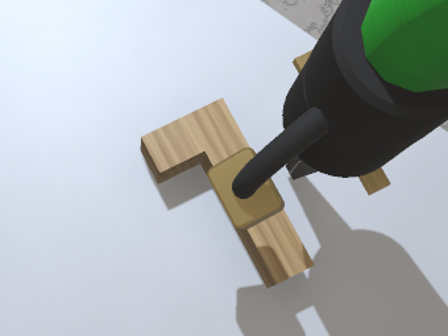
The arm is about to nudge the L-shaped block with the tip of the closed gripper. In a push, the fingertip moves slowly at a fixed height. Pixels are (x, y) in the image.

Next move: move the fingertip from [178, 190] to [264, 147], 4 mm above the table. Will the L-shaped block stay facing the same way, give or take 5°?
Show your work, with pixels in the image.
In the image, it goes mostly right.
The center of mass is at [229, 184]. Projected to the push's height, it's at [227, 188].
The push's line passes above the center of mass.
Pushing right, above the center of mass, turns it clockwise.
Answer: No
